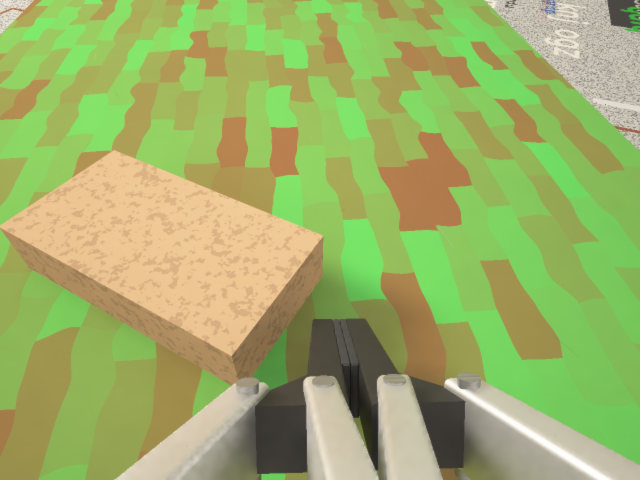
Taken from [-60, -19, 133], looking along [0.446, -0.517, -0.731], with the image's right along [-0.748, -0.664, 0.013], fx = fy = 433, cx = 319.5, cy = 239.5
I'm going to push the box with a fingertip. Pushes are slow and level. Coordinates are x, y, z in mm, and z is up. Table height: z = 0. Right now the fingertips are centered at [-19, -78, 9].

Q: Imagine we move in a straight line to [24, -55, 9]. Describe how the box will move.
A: It slides, and turns clockwise by about 15° (seen from above).

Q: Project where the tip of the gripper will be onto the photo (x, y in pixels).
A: [196, 309]
